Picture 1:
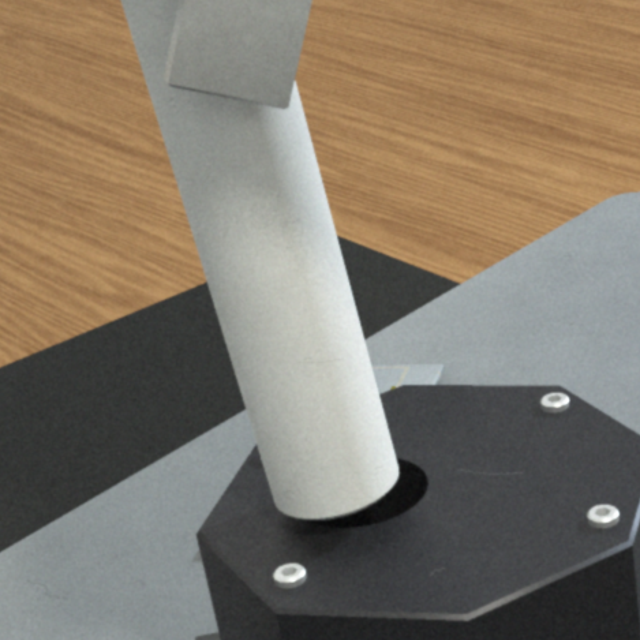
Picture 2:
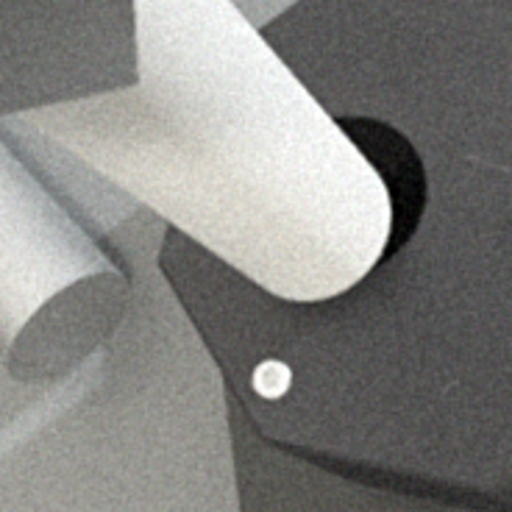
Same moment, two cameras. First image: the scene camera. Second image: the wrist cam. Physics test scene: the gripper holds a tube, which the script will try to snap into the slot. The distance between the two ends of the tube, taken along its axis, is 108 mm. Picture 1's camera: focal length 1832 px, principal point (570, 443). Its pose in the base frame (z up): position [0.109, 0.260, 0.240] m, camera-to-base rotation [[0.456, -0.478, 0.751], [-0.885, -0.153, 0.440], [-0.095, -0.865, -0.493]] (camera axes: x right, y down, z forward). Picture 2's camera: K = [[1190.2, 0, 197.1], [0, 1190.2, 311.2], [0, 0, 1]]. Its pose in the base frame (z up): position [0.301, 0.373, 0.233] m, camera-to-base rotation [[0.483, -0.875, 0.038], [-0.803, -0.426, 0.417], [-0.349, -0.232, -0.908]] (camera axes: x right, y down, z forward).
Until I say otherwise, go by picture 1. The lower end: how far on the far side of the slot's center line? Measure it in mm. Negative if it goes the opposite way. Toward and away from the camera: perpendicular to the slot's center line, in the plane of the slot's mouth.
-5.0

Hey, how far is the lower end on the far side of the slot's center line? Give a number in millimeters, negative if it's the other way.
-5.0

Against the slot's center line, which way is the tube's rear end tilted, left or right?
Left

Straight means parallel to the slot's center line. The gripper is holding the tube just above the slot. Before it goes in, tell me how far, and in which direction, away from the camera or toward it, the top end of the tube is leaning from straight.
2 degrees, away from the camera
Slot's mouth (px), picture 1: (360, 491)
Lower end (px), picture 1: (337, 489)
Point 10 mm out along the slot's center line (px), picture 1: (351, 442)
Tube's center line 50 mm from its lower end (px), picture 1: (261, 223)
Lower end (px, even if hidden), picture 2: (314, 225)
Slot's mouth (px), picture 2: (342, 195)
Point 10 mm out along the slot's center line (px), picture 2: (324, 171)
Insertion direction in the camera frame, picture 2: [0.35, 0.23, 0.91]
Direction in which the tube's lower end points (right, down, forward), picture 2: [0.43, 0.25, 0.87]
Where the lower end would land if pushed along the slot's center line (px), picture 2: (321, 234)
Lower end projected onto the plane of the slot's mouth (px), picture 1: (341, 509)
